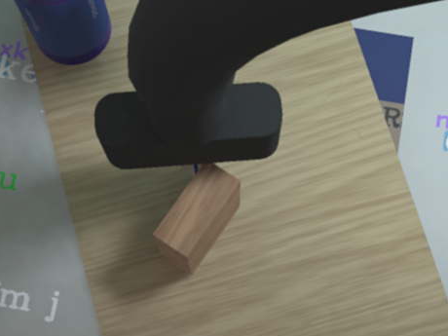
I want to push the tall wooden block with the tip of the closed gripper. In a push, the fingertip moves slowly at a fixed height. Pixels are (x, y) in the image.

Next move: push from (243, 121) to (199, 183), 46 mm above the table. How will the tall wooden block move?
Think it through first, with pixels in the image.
In the image, it goes mostly down.
The center of mass is at (198, 219).
The push's line passes left of the center of mass.
Pushing down, left of the center of mass, turns it counterclockwise.
Answer: It slides, and turns counterclockwise by about 10° (seen from above).
